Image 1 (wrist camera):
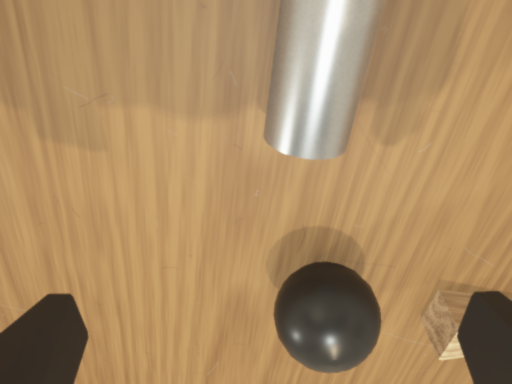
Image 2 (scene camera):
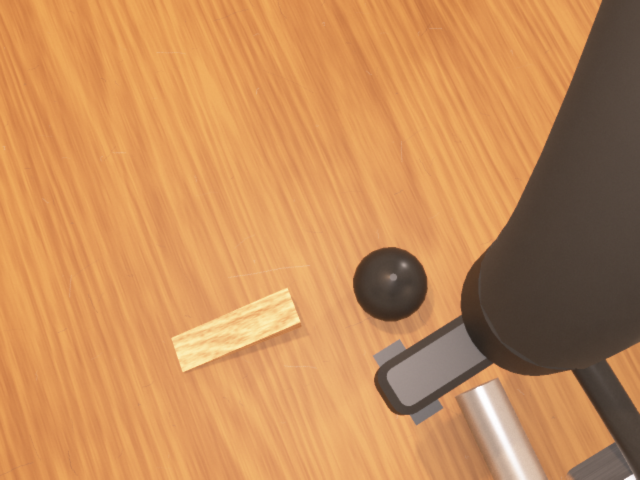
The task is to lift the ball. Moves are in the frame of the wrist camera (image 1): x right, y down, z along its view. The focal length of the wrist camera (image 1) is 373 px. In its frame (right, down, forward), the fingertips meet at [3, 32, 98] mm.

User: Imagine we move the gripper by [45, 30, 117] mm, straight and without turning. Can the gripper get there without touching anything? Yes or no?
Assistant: No

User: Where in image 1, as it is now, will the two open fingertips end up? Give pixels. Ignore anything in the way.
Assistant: [251, 300] and [427, 299]

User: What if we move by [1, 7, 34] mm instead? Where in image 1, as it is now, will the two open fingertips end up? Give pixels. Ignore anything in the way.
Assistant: [128, 303] and [412, 302]

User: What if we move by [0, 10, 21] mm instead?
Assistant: [111, 324] and [427, 323]
